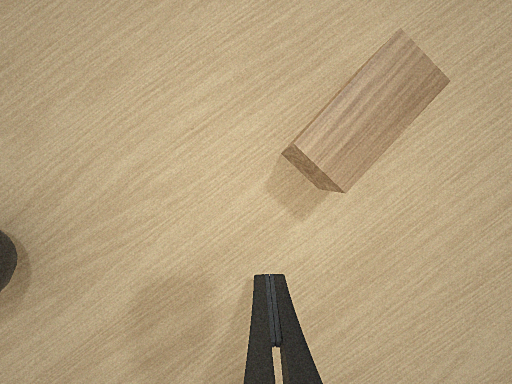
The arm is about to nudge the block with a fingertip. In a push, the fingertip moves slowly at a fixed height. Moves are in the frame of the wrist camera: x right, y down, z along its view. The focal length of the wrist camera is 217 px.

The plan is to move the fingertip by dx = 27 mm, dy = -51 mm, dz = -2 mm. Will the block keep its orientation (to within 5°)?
Yes

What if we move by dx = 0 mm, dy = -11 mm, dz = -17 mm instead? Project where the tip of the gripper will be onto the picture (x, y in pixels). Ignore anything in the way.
(271, 265)

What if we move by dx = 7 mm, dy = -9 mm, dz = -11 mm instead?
(286, 265)
